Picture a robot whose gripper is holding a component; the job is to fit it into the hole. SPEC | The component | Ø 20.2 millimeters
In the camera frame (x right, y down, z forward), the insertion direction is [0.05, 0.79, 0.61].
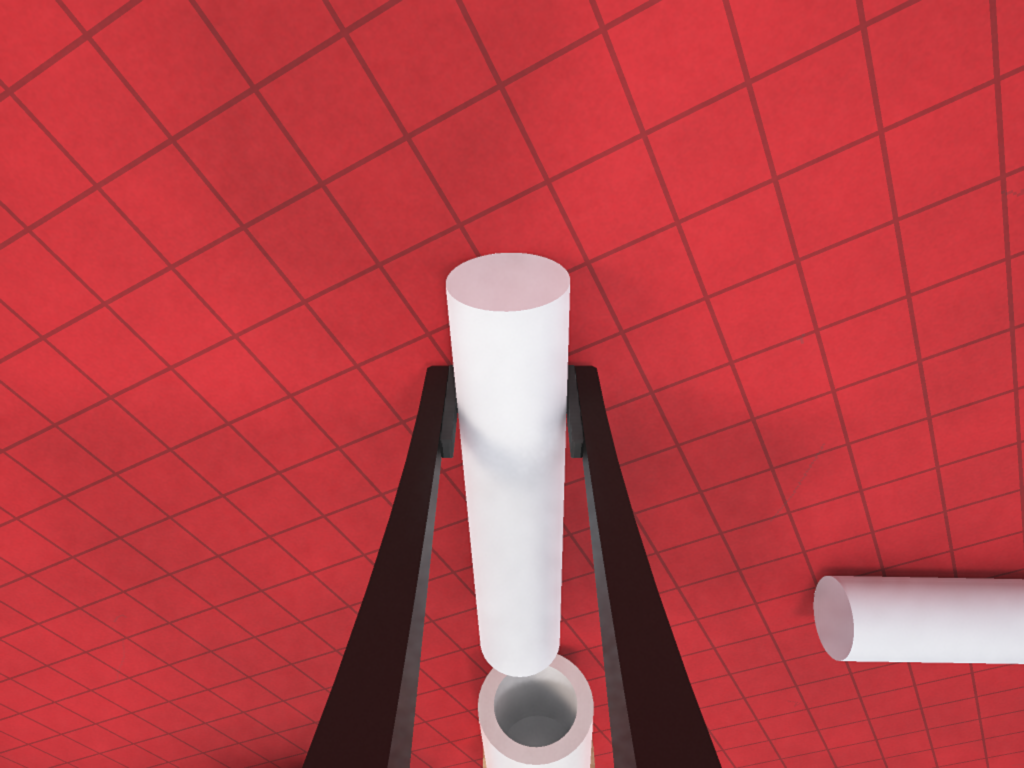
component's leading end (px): (520, 639)
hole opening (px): (535, 703)
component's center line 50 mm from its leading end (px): (515, 502)
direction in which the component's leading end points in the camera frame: [0.03, 0.80, 0.60]
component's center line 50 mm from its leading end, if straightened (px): (510, 506)
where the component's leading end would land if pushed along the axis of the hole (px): (523, 683)
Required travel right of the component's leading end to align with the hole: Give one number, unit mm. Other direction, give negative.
3.1
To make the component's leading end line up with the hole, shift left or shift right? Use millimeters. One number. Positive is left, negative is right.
-3.1
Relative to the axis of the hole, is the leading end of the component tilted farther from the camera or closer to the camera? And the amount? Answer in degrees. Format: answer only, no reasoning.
closer, 1°
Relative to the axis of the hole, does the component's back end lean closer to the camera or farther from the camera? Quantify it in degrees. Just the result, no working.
farther, 1°
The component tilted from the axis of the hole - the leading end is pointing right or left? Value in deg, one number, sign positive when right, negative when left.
-1
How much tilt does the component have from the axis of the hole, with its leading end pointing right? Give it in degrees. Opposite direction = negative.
-1
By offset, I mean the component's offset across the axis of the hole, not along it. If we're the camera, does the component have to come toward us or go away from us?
toward us
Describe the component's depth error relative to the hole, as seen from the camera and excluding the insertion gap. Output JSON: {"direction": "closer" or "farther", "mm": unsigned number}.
{"direction": "farther", "mm": 5.8}
